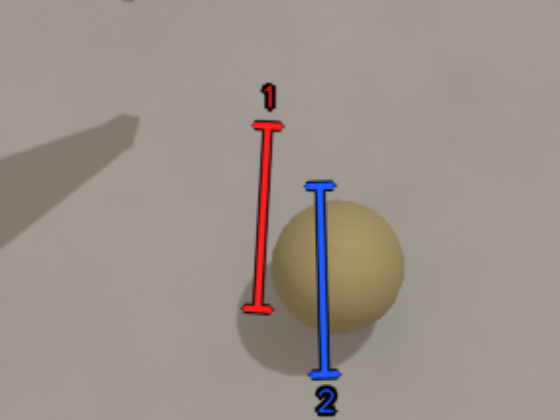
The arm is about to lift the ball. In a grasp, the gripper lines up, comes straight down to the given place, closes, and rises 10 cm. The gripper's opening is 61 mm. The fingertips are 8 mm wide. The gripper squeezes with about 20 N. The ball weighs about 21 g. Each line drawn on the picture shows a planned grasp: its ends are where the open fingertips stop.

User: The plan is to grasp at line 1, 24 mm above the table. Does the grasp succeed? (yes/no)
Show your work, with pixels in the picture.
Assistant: Open fingertips: [257, 309] and [267, 125]
Way in: clear.
The fingers overlap it by 1 mm from their tips.
They only catch its edge, so the first finger pushes it aside.
Answer: no
